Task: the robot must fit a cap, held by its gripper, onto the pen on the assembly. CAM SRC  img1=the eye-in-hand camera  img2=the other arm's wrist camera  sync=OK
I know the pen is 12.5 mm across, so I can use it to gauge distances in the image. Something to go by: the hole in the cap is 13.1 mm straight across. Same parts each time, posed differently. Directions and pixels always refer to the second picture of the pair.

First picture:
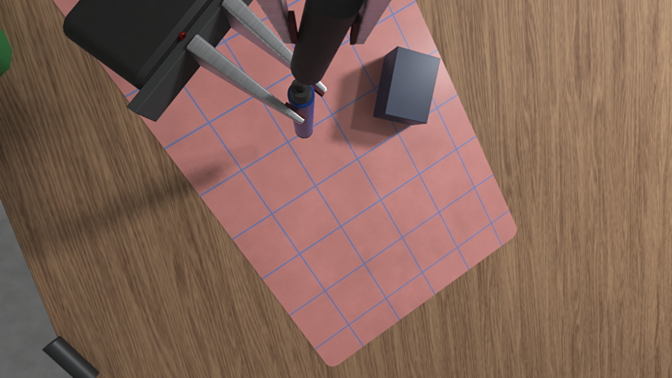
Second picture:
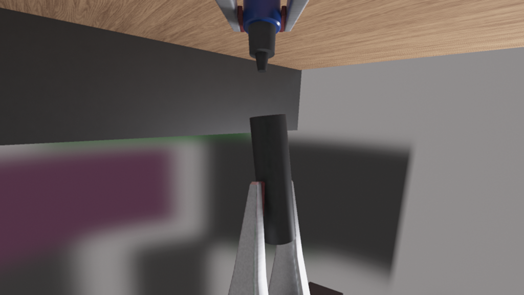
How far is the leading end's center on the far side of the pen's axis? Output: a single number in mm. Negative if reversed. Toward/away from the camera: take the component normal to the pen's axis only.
3.2
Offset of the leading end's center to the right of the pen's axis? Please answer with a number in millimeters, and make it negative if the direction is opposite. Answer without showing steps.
2.5

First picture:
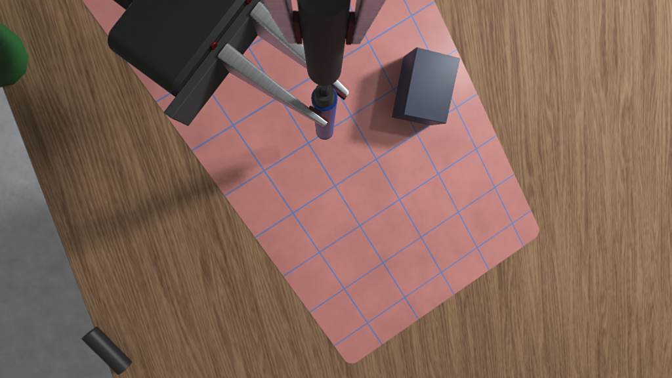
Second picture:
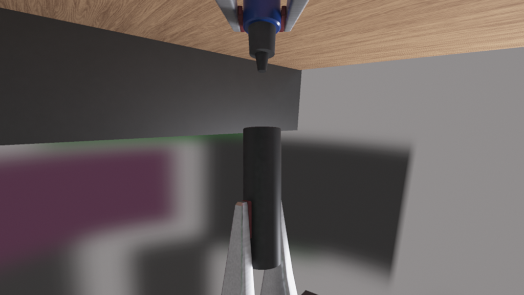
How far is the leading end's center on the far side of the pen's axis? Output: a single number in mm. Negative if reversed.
0.0
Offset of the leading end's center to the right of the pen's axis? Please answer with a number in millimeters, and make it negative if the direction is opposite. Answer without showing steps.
0.0

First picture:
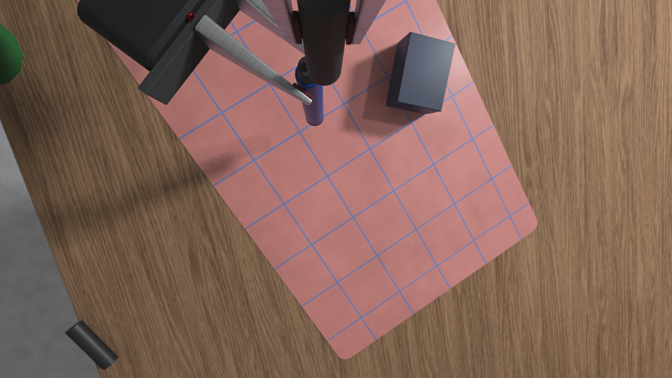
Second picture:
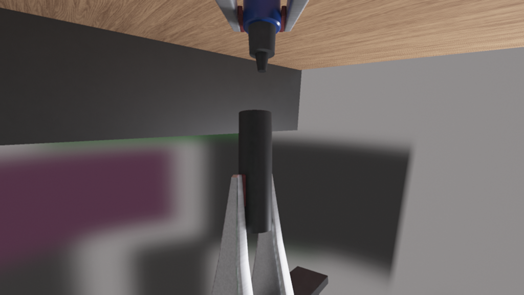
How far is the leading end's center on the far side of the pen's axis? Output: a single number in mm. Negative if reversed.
14.1
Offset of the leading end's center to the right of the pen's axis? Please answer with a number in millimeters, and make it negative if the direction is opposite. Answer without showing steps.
-3.2
